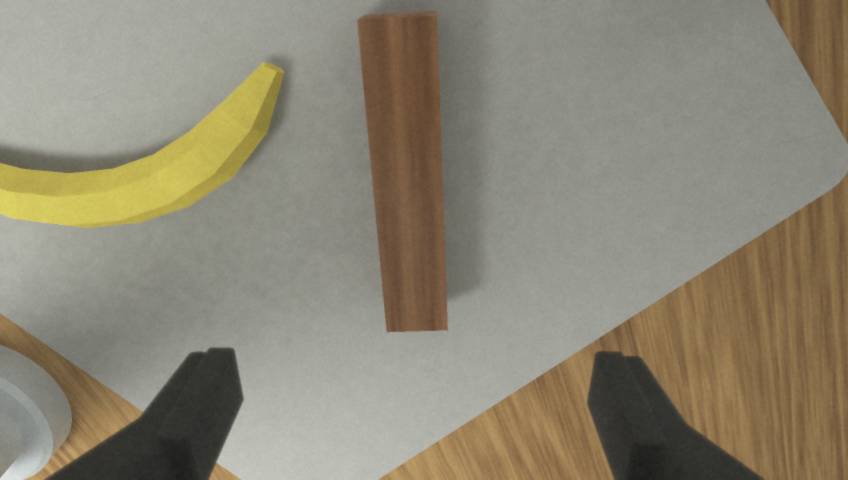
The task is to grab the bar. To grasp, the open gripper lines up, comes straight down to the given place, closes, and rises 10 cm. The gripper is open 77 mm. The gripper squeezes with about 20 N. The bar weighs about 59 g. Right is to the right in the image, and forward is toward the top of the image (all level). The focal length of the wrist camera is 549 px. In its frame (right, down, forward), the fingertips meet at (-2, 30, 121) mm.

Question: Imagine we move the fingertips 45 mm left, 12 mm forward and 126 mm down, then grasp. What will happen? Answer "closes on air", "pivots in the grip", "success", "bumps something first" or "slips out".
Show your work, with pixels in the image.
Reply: Open fingertips: (223, 151) and (407, 151)
Their height above the table: 14 mm
Way in: a finger hits the bar at (420, 143).
Answer: bumps something first

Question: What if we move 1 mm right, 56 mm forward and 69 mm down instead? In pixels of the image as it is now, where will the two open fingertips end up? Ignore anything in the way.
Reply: (289, 63) and (555, 64)

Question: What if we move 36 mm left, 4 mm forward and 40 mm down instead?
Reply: (155, 268) and (426, 270)
